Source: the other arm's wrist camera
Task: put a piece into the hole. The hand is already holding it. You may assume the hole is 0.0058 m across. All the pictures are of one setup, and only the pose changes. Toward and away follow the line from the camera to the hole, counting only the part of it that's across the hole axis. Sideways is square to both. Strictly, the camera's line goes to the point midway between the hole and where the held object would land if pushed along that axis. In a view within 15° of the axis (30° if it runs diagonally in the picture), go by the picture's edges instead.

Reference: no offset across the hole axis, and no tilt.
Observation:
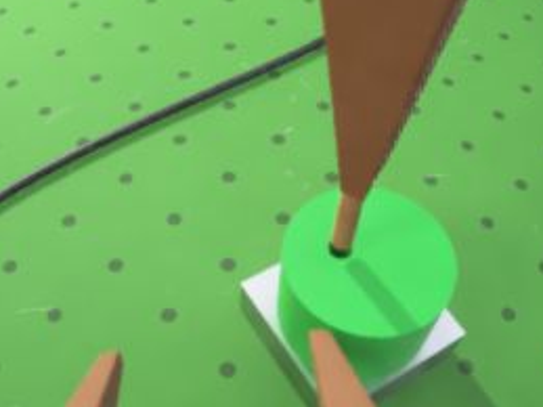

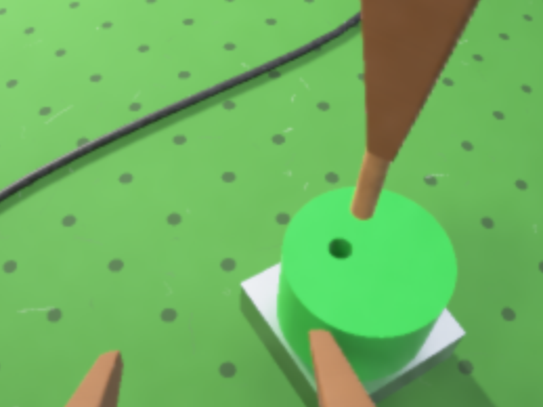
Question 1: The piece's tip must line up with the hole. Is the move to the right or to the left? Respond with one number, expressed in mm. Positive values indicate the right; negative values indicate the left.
-2.6
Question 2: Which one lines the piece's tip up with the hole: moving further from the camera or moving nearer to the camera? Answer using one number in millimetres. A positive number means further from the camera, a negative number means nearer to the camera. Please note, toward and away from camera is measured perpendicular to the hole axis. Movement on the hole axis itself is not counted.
0.2
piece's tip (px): x=362, y=210
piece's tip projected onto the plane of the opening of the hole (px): x=351, y=252

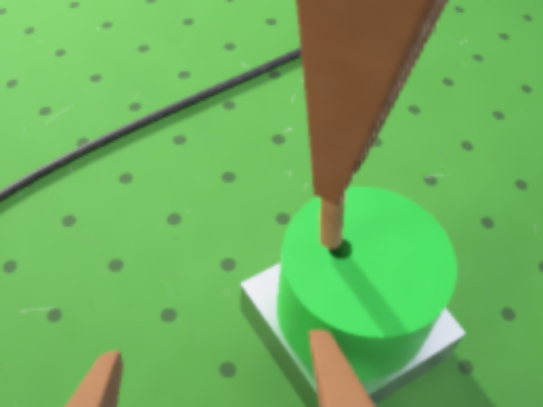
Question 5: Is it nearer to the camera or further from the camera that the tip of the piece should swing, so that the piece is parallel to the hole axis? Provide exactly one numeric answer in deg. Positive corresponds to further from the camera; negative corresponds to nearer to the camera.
-2
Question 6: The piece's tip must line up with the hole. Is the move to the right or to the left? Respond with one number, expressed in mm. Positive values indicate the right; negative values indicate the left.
2.5
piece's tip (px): x=330, y=239
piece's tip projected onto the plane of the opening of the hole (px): x=329, y=246

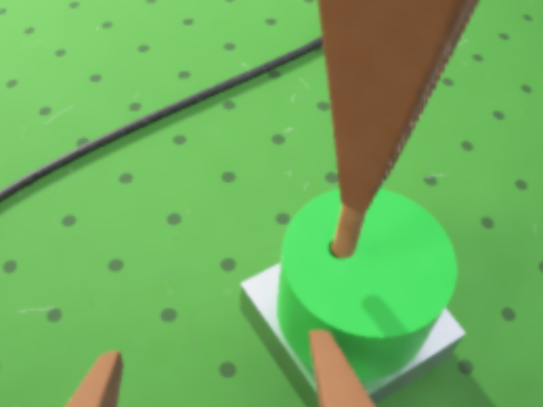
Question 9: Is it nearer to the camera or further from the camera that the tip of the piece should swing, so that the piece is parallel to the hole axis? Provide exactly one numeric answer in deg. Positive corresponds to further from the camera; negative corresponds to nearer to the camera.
-2
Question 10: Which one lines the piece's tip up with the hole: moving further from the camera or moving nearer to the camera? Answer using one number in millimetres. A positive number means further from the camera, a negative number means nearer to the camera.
4.1
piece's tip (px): x=343, y=248
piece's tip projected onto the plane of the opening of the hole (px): x=340, y=264

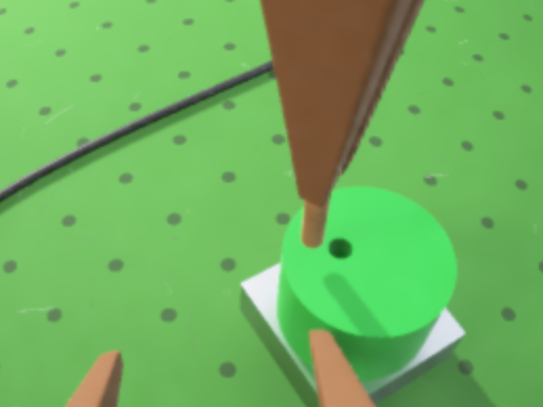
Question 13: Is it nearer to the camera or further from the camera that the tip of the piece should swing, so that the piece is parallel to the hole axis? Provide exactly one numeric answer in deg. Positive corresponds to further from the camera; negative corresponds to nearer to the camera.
-3
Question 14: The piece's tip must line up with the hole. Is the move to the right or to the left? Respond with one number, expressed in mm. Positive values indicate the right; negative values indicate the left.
6.5
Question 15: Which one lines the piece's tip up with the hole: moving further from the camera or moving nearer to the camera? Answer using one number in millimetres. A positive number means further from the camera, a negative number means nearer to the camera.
2.4
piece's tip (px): x=312, y=238
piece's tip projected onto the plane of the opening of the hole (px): x=310, y=251

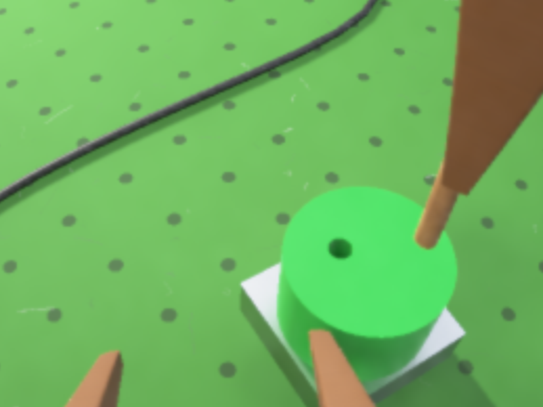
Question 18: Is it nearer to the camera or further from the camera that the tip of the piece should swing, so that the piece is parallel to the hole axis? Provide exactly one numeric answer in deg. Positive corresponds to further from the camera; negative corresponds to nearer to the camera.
0
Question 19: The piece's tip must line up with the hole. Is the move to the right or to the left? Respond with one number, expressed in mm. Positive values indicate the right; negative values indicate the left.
-16.7
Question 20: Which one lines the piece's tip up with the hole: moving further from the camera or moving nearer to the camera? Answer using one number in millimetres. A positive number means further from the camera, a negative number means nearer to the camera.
1.4
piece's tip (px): x=426, y=238
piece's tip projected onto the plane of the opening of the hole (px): x=409, y=277

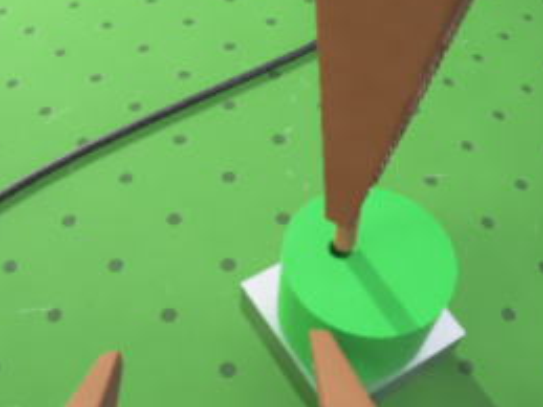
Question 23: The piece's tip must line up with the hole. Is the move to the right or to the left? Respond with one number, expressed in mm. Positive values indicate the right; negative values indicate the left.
-0.6
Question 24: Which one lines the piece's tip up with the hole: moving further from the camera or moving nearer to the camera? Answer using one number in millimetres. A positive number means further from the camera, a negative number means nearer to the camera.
-1.0
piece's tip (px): x=344, y=241
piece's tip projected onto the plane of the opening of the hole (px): x=343, y=245

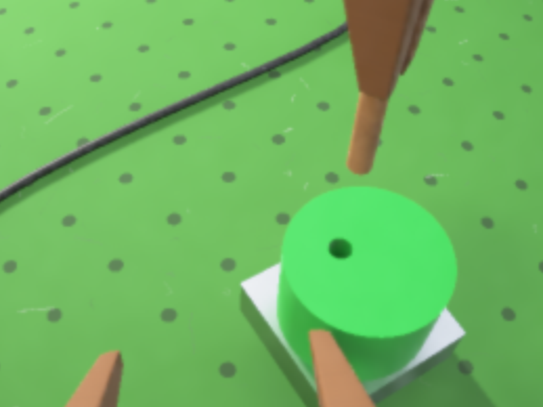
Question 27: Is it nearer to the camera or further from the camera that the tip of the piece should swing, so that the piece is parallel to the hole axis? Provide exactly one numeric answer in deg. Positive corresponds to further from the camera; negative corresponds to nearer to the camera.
0
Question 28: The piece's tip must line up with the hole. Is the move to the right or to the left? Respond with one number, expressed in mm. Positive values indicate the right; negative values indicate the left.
0.1
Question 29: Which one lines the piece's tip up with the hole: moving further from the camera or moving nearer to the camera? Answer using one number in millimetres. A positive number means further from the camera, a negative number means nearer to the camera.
-0.1
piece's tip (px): x=359, y=164
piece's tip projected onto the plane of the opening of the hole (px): x=339, y=247
